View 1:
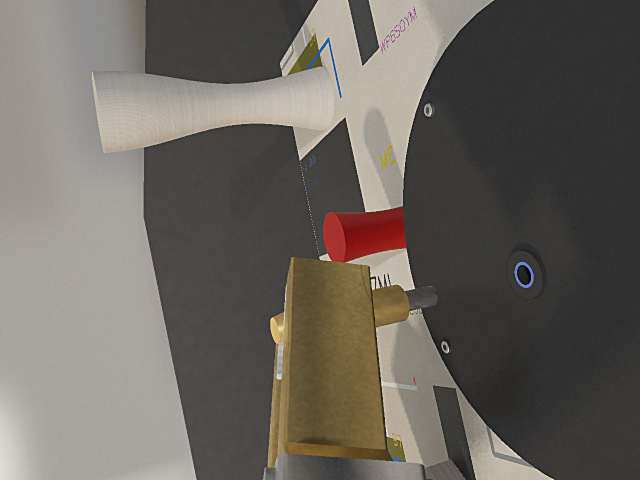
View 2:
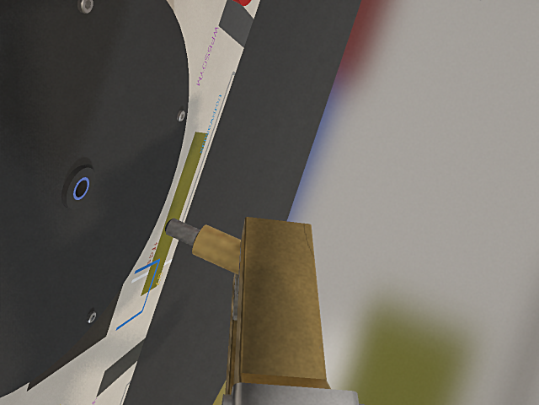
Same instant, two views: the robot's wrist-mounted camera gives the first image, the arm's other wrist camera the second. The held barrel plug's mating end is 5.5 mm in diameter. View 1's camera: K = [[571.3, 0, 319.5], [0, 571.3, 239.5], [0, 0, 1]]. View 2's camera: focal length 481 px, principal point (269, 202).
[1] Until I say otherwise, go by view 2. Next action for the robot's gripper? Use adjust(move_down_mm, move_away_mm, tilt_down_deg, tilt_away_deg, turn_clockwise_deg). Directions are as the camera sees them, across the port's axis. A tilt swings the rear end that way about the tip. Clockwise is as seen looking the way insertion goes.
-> adjust(0.0, 0.2, -1, 0, 0)
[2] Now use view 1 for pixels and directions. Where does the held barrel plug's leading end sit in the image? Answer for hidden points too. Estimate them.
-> (434, 295)
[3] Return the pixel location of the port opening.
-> (524, 274)
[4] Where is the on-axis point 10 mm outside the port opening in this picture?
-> (496, 280)
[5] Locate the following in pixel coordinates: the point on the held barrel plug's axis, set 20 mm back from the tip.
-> (369, 309)
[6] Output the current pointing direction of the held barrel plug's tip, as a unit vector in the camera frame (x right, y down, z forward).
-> [0.91, -0.15, 0.39]
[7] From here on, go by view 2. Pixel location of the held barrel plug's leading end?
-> (168, 225)
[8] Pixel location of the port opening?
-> (81, 188)
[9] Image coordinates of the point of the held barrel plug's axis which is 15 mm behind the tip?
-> (211, 244)
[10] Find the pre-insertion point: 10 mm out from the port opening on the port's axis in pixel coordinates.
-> (108, 200)
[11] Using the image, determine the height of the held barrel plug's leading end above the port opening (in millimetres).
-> 31.1
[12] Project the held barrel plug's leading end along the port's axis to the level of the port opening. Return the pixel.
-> (81, 188)
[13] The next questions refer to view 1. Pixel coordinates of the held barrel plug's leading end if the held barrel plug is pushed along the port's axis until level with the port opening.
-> (524, 275)
